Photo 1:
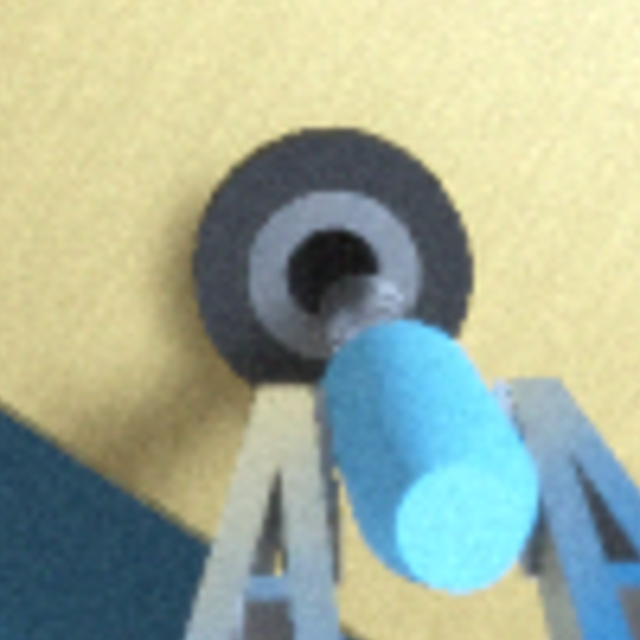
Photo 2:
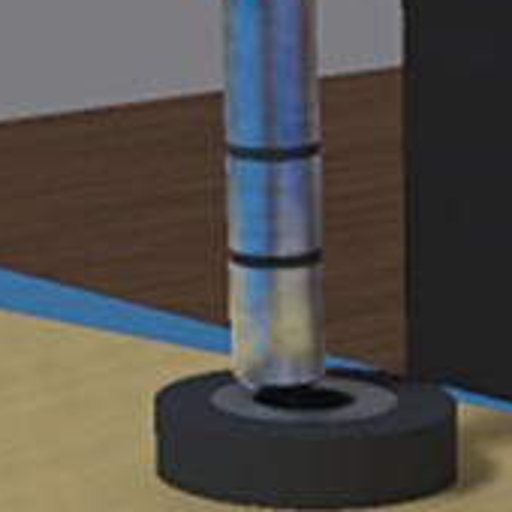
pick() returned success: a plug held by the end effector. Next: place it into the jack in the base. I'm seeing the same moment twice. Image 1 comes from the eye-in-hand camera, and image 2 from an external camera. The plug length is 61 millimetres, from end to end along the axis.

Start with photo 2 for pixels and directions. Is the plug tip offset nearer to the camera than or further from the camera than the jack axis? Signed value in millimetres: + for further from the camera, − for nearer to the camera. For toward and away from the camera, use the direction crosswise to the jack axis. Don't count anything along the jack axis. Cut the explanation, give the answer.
3.1
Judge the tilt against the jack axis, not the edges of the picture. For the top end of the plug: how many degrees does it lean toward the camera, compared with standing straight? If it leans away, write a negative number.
+2°
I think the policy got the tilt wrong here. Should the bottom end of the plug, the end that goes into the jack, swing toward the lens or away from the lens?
toward
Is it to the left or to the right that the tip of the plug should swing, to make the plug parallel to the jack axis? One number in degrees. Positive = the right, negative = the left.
-1
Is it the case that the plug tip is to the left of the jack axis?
yes
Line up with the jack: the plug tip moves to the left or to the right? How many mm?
1.7 mm right
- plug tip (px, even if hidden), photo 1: (360, 315)
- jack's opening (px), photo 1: (333, 275)
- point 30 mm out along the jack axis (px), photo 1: (363, 369)
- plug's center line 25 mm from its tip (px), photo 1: (392, 384)
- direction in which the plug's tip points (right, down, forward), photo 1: [-0.02, -0.03, 1.00]
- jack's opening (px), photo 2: (304, 399)
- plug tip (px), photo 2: (279, 385)
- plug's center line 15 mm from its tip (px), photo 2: (273, 174)
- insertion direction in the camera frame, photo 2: [0.03, 0.99, 0.10]
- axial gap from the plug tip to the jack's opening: 0.2 mm
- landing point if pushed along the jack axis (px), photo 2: (279, 388)
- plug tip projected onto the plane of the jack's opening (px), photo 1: (360, 314)
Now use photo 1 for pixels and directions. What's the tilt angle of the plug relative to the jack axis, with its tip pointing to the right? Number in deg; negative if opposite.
-1
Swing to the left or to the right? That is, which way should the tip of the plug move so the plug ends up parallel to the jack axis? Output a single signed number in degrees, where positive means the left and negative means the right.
-1
